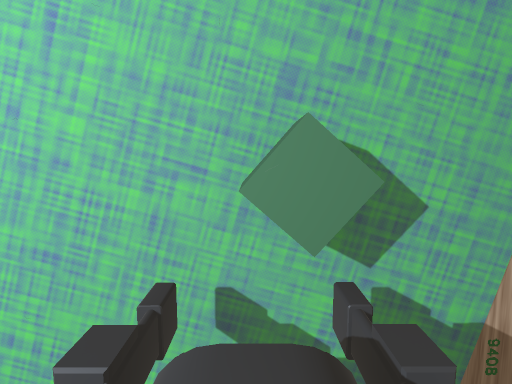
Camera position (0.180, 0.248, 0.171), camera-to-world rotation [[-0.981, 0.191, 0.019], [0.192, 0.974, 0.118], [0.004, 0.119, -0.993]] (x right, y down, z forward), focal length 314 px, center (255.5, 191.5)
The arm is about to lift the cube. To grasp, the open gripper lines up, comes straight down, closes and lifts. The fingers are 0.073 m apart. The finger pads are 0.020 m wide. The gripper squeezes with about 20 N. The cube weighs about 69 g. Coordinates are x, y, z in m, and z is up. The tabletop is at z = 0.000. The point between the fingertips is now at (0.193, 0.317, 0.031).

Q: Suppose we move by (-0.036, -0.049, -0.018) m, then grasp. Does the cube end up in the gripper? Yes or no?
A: Yes
